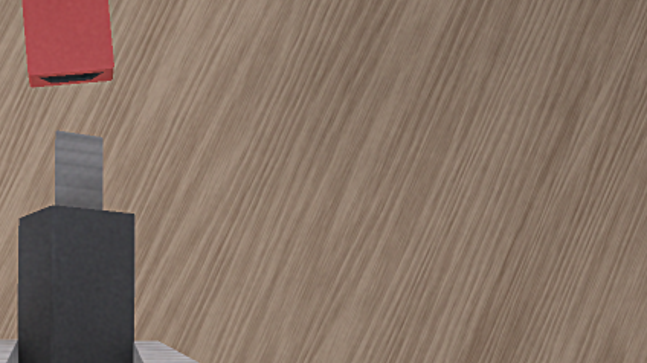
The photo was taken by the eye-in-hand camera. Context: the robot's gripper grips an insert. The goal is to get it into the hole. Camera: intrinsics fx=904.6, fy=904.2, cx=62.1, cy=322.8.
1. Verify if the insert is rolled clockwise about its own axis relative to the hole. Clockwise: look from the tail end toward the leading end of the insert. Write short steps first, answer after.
Across its leading end, its midline runs from [53, 131] to [99, 138]
Matched to the hole, that would run from [50, 135] to [102, 135]
So it's rolled about 27° clockwise
Final answer: yes
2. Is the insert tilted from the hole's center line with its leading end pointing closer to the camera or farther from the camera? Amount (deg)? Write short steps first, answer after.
If it were straight, the insert would be seen about 73° from end-on
It's seen about 74° from end-on
Its tail end leans 74 - 73 = 1° farther from the camera, so its leading end points closer to the camera
Final answer: closer, 1°
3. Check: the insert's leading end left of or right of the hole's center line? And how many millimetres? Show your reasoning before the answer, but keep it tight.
Leading end at [76, 135], hole at [71, 78]
Gap along the axis ≈ 10.7 mm
Pushed straight in, it lands at [71, 74]
Its miss has a component of 0.4 px right
Scale that way ≈ 5.78 px/mm
Offset = 0.4 / 5.78 = 0.1 mm
Final answer: right, 0.1 mm
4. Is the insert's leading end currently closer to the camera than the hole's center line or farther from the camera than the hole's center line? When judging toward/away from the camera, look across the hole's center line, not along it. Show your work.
Leading end at [76, 135], hole at [71, 78]
Gap along the axis ≈ 10.7 mm
Pushed straight in, it lands at [71, 74]
Its miss has a component of 3.4 px closer to the camera
Scale that way ≈ 2.08 px/mm
Offset = 3.4 / 2.08 = 1.6 mm
Final answer: closer
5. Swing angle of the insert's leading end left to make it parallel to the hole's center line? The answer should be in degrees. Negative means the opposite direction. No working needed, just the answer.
5
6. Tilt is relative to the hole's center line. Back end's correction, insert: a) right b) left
a
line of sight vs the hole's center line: 70°
